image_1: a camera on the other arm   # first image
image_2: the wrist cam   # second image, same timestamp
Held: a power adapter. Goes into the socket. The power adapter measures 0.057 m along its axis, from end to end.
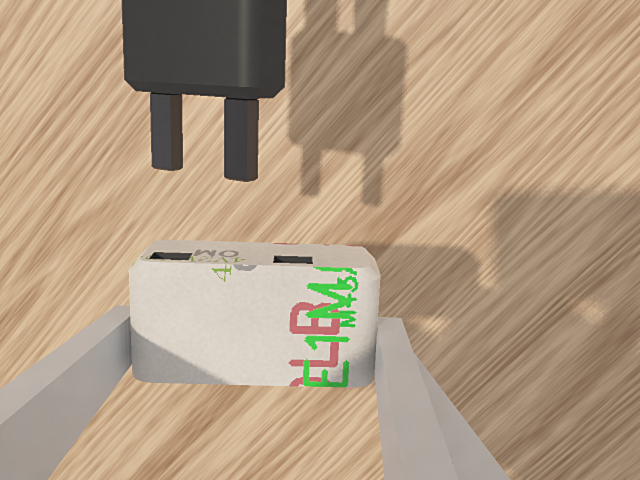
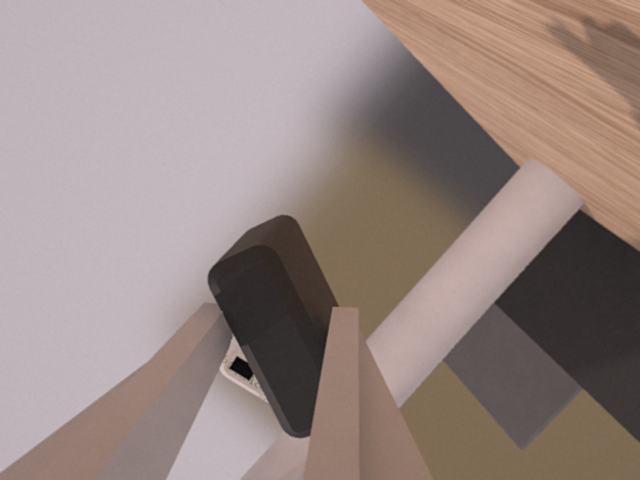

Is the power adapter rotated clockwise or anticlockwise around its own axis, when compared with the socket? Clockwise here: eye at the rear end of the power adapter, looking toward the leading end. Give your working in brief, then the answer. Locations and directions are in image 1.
Across its leading end, its midline runs from (157, 168) to (252, 181)
Matched to the socket, that would run from (140, 172) to (264, 176)
So it's rolled about 33° clockwise
=> clockwise
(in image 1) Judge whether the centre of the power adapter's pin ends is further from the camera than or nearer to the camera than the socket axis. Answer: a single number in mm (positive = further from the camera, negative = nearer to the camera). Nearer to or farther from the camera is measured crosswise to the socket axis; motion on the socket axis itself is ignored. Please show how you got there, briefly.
Image 1: leading end at (202, 174), socket at (232, 257)
Image 2: leading end at (307, 273), socket at (275, 388)
Let g be the gap along the axis, d the offset away from image 1's camera, and s the offset to the right in image 1
s ≈ -5.8 mm
In image 1 it looks 19.1 mm out along the axis: 0.96 g + 0.27 d + 0.01 s = 19.1
In image 2 it looks -30.9 mm out along the axis: 0.42 g - 0.9 d + 0.1 s = -30.9
Solving: g = 9.3 mm, d = 38.0 mm
=> 38.0
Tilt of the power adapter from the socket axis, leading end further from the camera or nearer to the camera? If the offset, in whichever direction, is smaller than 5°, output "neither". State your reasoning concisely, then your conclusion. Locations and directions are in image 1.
If it were straight, the power adapter would be seen about 81° from end-on
It's seen about 81° from end-on
Its rear end leans 81 - 81 = 0°
=> neither
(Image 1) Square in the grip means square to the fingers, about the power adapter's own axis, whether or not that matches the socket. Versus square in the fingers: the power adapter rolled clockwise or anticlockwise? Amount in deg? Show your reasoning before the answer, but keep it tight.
Across its leading end, its midline runs from (157, 168) to (252, 181)
Square in the fingers, that would run from (180, 166) to (228, 184)
So it's rolled about 27° anticlockwise
=> anticlockwise, 27°
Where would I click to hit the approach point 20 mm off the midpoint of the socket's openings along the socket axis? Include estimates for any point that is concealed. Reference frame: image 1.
(232, 146)
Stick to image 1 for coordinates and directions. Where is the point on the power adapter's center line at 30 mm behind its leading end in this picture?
(202, 38)
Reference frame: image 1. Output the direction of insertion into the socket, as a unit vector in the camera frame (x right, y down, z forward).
[-0.04, 0.97, 0.25]
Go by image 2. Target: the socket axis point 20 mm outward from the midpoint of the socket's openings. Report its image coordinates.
(264, 419)
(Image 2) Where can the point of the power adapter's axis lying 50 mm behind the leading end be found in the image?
(283, 336)
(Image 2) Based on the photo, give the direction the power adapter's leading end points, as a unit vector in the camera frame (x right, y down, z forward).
[0.07, -0.20, 0.98]
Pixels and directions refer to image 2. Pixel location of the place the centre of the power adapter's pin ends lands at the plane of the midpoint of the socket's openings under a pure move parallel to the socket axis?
(310, 264)
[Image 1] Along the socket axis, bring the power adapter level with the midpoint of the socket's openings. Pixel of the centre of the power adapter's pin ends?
(203, 213)
